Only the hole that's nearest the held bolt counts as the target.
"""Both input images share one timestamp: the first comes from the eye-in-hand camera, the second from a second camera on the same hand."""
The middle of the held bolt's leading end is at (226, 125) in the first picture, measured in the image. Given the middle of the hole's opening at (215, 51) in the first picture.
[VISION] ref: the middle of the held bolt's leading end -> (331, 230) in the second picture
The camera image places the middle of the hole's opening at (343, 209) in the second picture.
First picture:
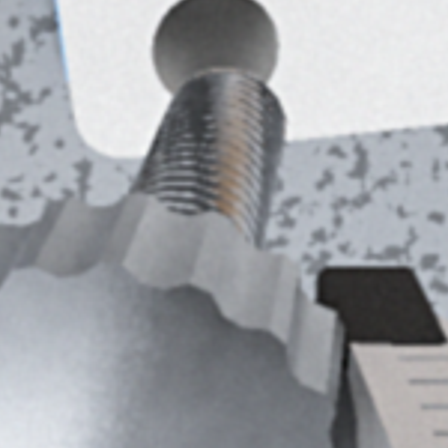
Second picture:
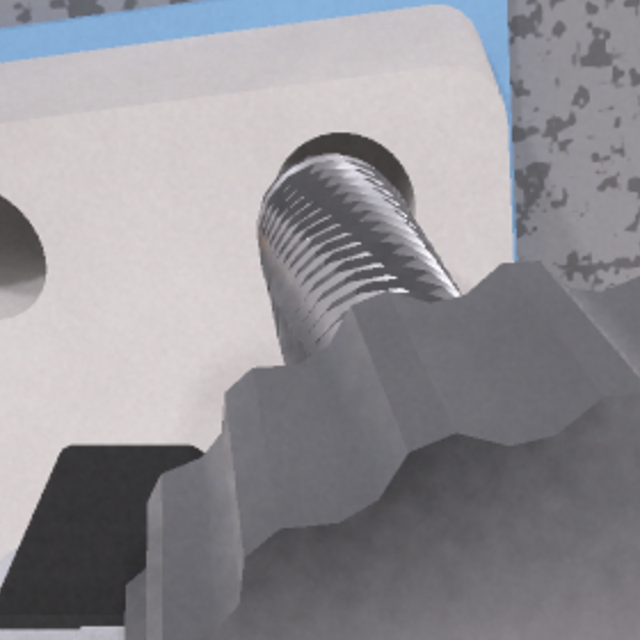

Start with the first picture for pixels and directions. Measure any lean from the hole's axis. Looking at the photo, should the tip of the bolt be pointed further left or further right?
It should be pointed further left.
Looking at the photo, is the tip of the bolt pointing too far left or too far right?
It's pointing too far right.
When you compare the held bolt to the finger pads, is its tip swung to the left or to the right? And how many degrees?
11° right
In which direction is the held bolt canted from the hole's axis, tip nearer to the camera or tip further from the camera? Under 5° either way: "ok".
ok
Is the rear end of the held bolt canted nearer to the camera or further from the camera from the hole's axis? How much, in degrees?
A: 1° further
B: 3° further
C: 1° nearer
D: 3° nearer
D
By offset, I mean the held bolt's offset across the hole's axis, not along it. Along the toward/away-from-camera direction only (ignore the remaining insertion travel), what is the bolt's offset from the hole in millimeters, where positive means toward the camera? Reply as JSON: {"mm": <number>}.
{"mm": -3.5}
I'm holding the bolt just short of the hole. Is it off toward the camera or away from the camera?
It's off away from the camera.
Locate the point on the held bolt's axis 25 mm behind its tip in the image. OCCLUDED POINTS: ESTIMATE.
(197, 212)
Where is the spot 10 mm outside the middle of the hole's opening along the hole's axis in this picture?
(220, 77)
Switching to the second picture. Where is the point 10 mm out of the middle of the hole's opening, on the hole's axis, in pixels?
(339, 238)
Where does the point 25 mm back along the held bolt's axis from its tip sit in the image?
(372, 330)
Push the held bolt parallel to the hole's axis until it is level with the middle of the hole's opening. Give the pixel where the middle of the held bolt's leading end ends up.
(339, 179)
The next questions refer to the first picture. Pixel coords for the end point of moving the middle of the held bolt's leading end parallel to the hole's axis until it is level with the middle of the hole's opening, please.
(217, 75)
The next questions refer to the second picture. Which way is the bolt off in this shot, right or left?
It's off to the left.
